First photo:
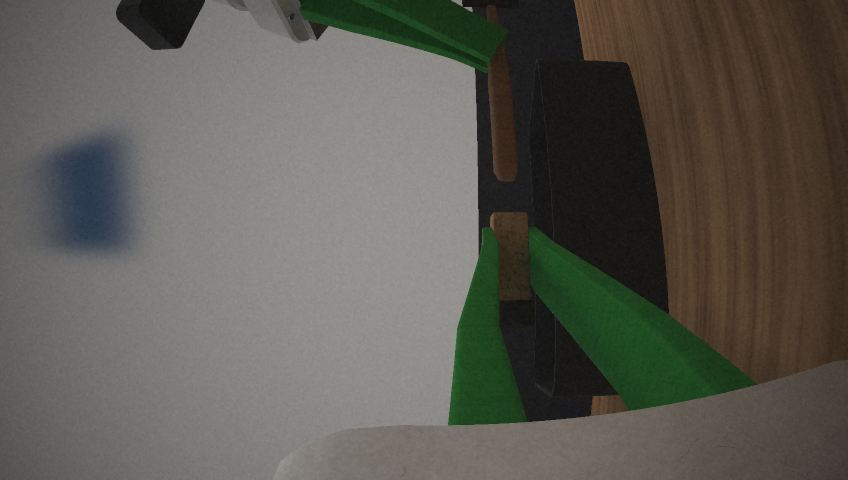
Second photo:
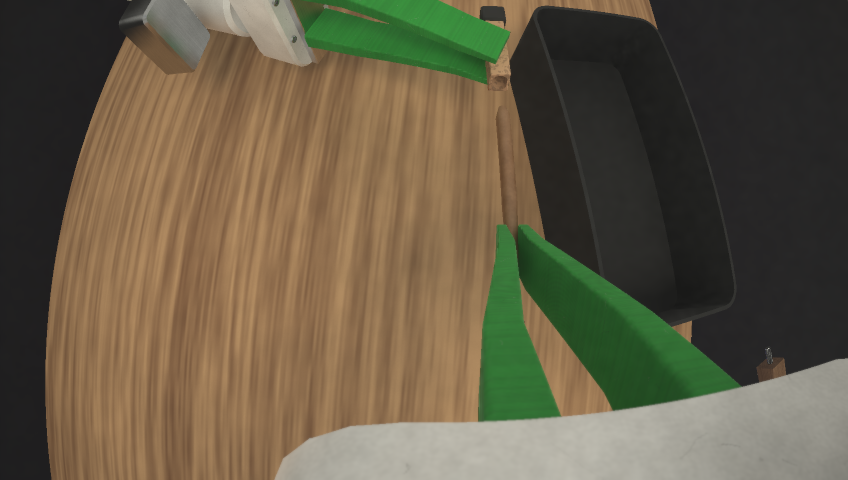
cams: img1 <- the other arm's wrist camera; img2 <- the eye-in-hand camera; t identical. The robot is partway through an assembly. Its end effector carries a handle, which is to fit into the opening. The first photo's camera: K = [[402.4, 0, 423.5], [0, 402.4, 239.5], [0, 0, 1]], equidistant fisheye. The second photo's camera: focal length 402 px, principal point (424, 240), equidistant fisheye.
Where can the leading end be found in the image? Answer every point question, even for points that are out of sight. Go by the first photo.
(506, 180)
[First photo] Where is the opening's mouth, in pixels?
(508, 214)
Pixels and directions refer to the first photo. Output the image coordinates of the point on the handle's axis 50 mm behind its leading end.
(499, 80)
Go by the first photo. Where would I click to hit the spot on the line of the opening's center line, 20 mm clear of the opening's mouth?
(505, 169)
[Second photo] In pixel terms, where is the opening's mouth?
(499, 83)
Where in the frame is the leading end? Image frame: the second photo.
(501, 109)
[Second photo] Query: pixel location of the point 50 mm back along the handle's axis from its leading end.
(509, 209)
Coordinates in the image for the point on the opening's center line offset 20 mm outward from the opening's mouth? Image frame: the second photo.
(502, 117)
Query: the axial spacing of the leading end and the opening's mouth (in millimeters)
15.3 mm
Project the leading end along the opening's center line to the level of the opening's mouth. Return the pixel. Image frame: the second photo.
(499, 83)
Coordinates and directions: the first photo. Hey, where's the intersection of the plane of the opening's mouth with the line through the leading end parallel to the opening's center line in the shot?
(508, 214)
